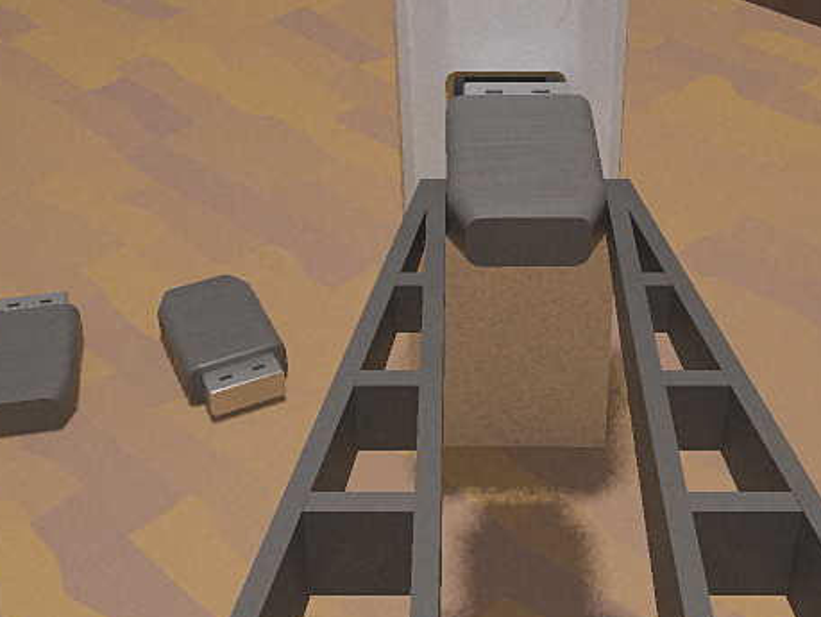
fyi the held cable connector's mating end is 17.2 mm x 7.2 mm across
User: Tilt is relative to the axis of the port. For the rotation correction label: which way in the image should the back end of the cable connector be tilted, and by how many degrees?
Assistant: Left, 2°
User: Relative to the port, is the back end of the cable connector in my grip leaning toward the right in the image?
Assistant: Yes
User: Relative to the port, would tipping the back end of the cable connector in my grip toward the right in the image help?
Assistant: No
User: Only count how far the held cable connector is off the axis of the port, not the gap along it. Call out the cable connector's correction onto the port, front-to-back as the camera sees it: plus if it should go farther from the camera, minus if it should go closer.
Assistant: +0.8 mm
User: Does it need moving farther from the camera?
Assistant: Yes.
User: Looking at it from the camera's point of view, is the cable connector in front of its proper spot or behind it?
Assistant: front
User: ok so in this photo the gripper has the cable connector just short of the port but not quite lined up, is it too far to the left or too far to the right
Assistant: too far to the right
